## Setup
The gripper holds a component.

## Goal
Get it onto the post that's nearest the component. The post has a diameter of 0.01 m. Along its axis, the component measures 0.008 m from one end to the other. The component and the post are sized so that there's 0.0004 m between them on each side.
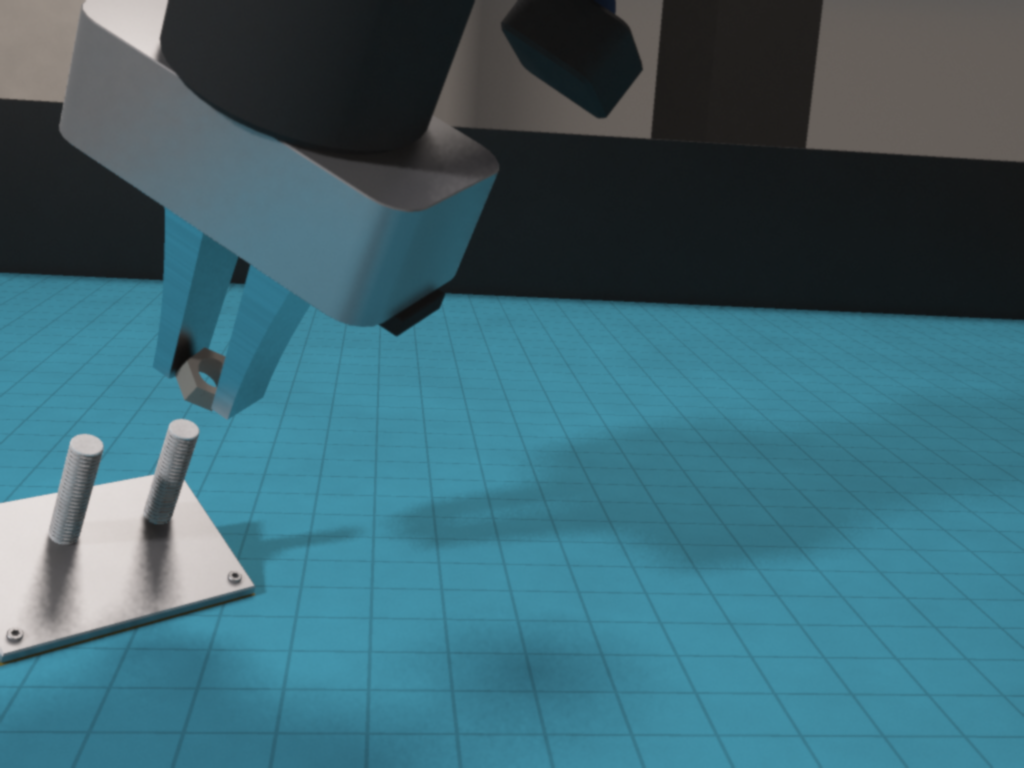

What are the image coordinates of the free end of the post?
(184,428)
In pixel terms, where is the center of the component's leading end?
(201,386)
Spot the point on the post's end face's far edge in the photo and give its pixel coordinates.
(187,419)
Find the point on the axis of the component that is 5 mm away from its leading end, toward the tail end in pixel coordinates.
(208,378)
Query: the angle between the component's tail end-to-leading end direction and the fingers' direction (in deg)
21°
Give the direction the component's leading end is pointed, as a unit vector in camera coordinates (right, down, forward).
[-0.63, 0.51, 0.59]
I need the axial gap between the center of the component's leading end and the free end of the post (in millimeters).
19.1 mm
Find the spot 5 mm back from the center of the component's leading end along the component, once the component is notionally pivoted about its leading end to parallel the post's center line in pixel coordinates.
(205,374)
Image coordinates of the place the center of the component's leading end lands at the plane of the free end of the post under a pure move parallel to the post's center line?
(187,431)
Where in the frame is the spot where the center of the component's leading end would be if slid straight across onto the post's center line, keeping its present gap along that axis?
(198,383)
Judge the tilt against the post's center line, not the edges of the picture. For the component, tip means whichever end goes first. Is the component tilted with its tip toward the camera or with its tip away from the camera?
It's tilted 13° with its tip away from the camera.
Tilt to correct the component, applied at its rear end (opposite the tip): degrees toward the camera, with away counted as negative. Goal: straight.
-13°
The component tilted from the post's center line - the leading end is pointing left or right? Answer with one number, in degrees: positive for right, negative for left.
-17
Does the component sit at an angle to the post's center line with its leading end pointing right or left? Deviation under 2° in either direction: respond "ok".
Left
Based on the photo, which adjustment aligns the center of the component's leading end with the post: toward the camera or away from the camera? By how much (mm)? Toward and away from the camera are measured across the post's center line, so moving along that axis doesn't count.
Away, 1.1 mm
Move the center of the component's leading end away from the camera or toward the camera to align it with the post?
Away
